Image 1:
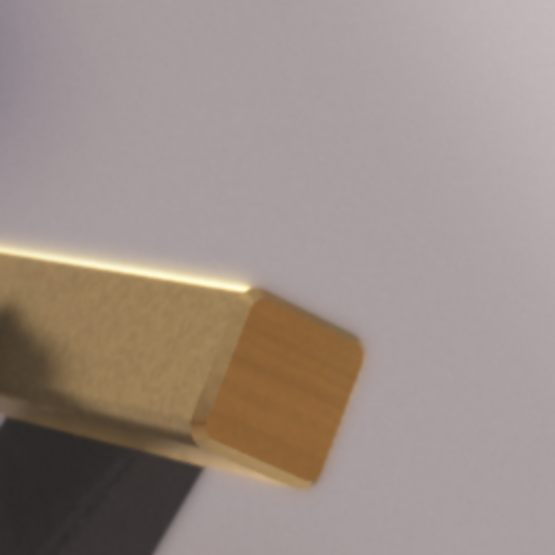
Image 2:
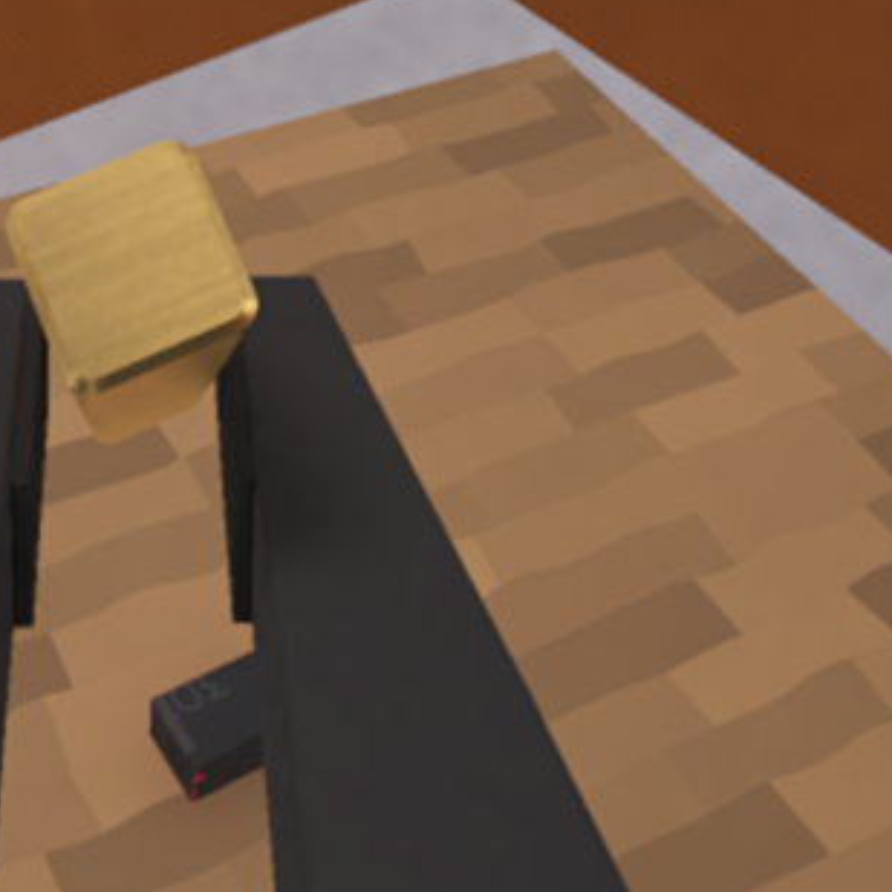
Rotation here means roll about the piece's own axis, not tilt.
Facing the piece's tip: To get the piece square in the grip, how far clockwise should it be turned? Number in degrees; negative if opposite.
-22

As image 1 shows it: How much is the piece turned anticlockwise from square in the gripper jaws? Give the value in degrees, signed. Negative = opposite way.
-22
